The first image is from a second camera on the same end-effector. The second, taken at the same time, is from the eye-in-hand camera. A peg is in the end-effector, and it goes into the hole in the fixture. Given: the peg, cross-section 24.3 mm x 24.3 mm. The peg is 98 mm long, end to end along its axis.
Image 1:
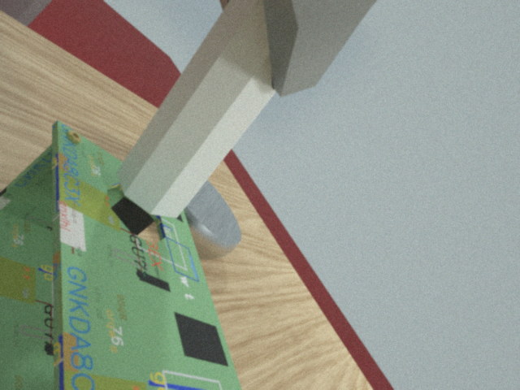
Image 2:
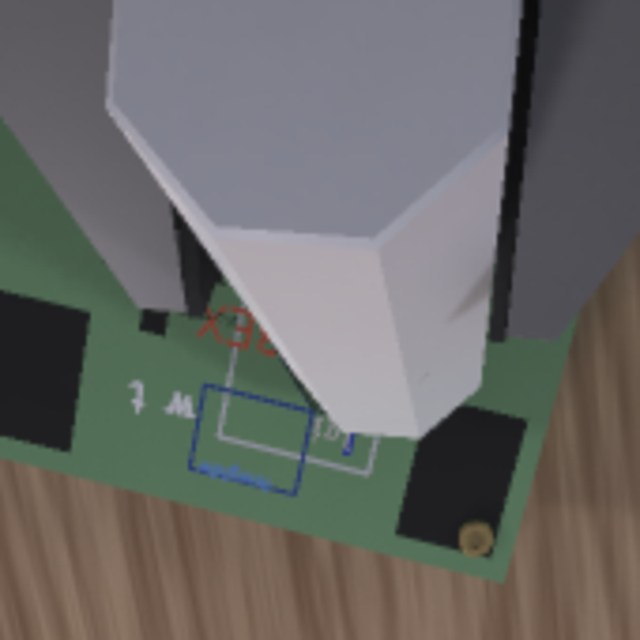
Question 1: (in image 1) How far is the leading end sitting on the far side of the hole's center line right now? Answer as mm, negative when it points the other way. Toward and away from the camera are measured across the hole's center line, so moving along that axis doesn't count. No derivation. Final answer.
+2.9
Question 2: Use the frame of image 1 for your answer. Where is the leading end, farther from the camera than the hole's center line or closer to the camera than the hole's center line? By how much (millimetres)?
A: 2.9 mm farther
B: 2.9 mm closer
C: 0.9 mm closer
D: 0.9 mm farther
A
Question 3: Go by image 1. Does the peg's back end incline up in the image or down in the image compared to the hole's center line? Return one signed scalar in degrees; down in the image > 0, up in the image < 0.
-11
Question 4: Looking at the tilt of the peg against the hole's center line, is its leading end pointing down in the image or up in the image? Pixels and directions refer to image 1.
Down
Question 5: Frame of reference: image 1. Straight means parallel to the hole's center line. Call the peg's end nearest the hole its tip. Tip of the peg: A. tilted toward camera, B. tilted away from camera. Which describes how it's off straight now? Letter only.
B
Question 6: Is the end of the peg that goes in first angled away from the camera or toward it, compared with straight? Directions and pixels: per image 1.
away
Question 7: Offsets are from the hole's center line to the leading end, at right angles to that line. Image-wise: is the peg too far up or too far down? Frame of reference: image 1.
Too far up
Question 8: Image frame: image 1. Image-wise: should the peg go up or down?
Down
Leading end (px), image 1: (152, 191)
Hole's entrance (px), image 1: (137, 212)
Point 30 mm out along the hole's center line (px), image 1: (203, 156)
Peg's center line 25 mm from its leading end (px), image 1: (191, 136)
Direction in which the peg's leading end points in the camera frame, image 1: [-0.61, 0.69, 0.39]
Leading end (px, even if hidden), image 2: (390, 340)
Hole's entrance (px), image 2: (368, 329)
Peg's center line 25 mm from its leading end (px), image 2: (379, 298)
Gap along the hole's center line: 7.9 mm
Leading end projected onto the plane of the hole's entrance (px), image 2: (395, 335)
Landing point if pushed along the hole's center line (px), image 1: (135, 205)
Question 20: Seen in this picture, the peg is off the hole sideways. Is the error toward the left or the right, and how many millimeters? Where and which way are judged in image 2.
Toward the right, 3.6 mm
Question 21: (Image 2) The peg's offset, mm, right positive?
3.6 mm
